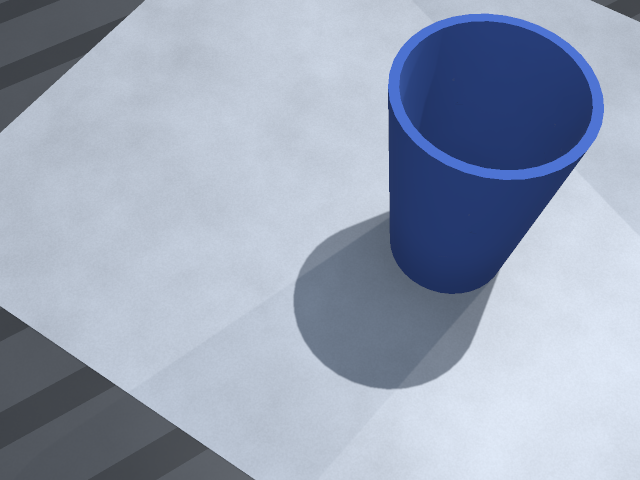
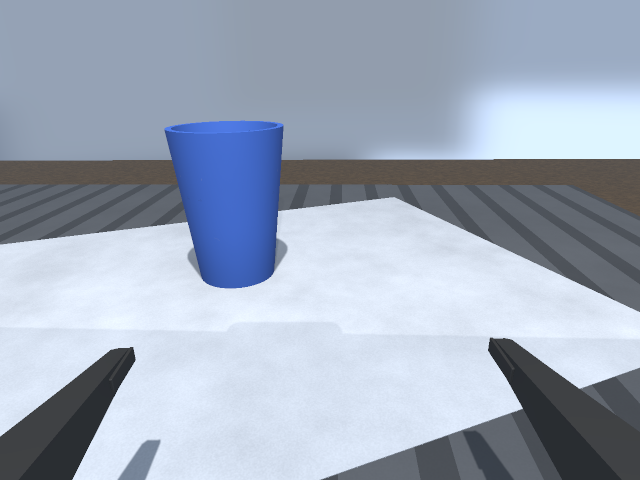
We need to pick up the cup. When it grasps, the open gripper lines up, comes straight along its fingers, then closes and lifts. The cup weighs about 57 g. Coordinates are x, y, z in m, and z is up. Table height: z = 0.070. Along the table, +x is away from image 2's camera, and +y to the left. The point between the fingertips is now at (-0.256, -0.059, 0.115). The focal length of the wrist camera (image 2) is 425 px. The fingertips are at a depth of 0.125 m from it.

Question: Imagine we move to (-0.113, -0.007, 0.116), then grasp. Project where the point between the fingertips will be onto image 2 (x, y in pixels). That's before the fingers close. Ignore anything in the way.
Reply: (231, 207)

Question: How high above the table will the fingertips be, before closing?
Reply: 0.046 m

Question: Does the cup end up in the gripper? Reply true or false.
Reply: true

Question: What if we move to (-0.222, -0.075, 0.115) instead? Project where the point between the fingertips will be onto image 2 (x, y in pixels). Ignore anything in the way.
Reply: (357, 293)

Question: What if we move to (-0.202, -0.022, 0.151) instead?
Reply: (217, 185)

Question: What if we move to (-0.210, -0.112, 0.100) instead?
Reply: (447, 311)

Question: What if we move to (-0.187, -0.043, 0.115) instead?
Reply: (281, 256)

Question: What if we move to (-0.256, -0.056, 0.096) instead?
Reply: (304, 401)

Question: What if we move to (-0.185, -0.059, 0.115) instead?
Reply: (315, 253)

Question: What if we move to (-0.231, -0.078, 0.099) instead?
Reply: (369, 343)
